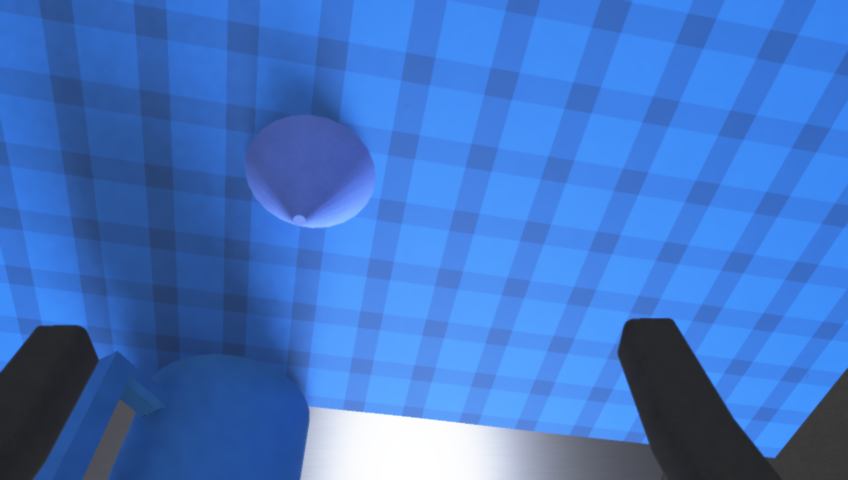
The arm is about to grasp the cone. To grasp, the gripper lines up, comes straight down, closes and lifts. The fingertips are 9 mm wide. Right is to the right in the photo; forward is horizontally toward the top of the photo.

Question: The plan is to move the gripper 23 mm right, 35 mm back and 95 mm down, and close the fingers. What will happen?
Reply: A finger hits the cone on the way in.
